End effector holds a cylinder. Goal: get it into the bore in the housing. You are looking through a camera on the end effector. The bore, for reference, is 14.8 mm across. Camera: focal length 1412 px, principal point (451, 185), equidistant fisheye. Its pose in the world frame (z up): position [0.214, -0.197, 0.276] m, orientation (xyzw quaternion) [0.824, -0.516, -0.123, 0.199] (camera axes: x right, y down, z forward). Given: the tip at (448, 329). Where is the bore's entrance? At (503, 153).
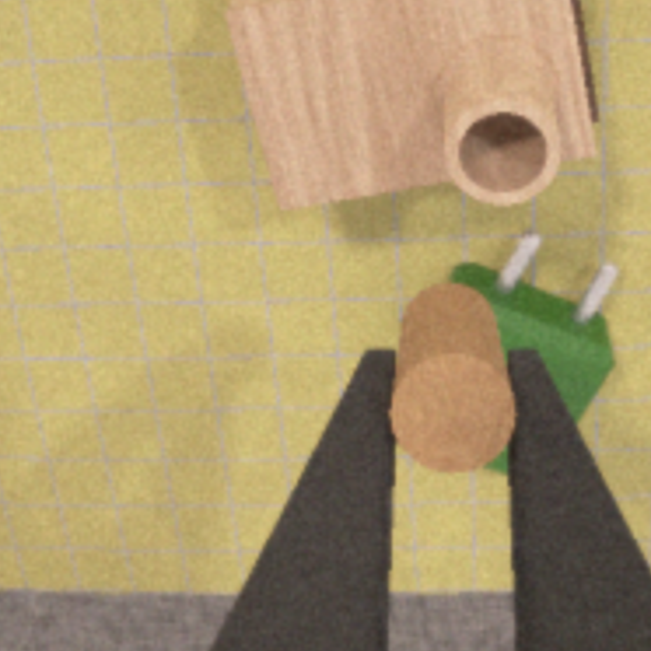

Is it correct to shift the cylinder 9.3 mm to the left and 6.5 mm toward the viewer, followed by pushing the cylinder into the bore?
No. That move goes the wrong way. Tilt the cylinder's back end 22° away from the viewer, pivoting on its tip. Move the cylinder 9.3 mm to the right and 6.5 mm toward the viewer. Then guide it straight in.
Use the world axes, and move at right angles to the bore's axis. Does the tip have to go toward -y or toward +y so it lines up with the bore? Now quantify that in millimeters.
-y, 5.1 mm
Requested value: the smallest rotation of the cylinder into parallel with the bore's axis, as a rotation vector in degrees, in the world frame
[9, -20, 0]
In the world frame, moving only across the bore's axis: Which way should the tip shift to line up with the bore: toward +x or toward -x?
+x
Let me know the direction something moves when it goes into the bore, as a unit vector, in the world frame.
[0.00, 0.00, -1.00]
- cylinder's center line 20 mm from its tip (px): (450, 360)
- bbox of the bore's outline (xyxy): [458, 112, 547, 192]
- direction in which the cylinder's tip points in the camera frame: [-0.01, -0.09, 1.00]
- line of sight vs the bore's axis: 26°
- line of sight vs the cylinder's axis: 11°
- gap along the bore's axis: 42.6 mm
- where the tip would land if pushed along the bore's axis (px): (448, 190)
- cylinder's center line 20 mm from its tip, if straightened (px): (448, 413)
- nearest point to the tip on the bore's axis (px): (513, 287)
